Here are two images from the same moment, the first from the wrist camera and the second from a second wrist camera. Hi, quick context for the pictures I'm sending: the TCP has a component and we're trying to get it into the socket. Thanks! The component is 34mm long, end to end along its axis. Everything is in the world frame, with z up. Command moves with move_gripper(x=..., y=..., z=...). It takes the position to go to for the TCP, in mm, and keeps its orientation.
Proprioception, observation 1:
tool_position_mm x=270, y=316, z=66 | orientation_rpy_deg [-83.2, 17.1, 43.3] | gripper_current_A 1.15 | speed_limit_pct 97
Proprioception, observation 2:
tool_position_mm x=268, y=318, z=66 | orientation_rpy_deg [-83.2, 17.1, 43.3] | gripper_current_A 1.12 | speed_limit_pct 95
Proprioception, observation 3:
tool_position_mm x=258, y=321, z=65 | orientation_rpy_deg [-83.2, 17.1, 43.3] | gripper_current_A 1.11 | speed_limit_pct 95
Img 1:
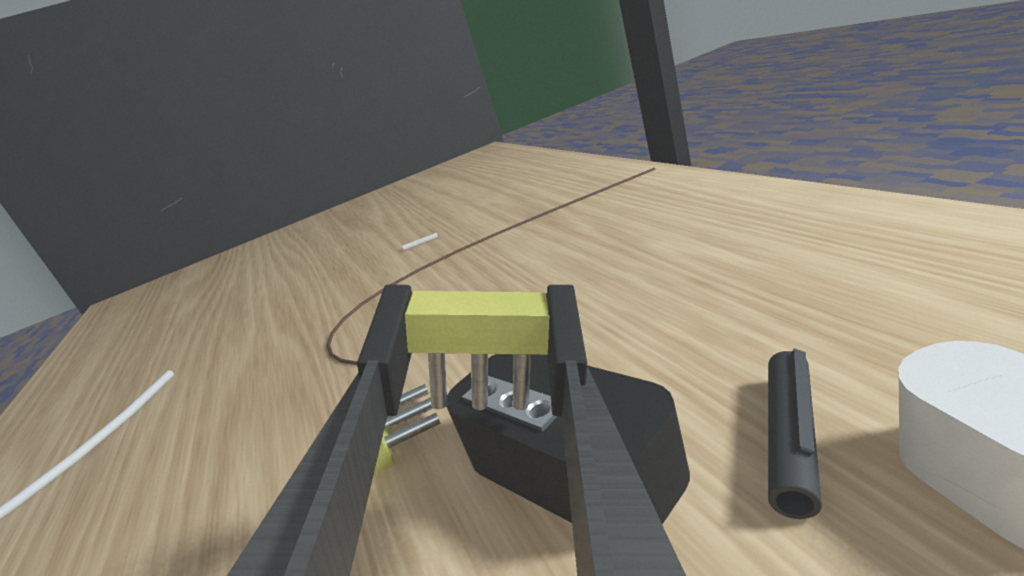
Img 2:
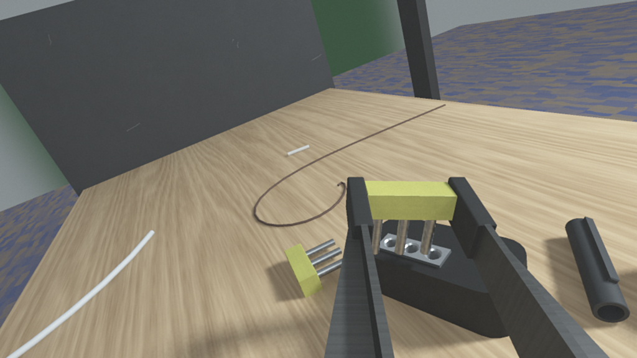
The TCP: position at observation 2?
x=268, y=318, z=66
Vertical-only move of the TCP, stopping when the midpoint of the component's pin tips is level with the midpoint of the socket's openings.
move_gripper(x=258, y=321, z=56)
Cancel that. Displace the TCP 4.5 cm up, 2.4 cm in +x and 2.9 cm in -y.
move_gripper(x=282, y=292, z=110)
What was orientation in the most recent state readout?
[-83.2, 17.1, 43.3]
